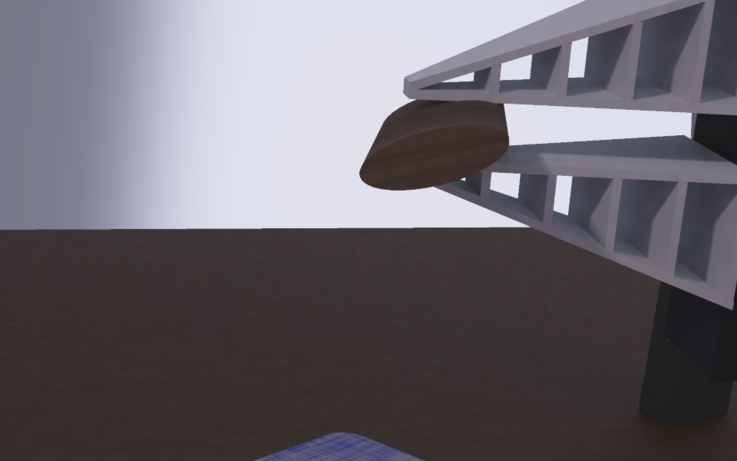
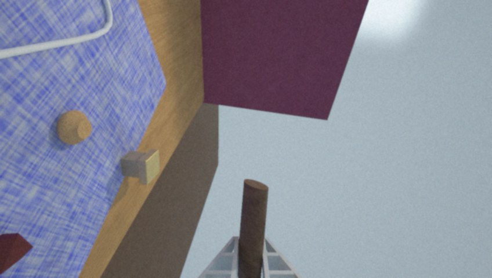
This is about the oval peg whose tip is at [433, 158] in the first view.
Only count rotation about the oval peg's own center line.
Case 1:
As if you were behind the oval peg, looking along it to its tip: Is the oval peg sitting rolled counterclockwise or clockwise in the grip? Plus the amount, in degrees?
Clockwise, 18 deg
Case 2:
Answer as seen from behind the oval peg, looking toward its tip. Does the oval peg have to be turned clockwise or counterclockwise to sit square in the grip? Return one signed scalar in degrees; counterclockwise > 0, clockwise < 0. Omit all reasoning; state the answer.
18
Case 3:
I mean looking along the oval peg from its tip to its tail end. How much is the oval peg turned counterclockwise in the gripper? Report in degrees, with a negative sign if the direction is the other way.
18
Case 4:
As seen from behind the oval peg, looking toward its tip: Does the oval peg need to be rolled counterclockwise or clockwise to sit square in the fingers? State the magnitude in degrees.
Counterclockwise, 18 deg
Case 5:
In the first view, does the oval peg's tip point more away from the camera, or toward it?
Toward
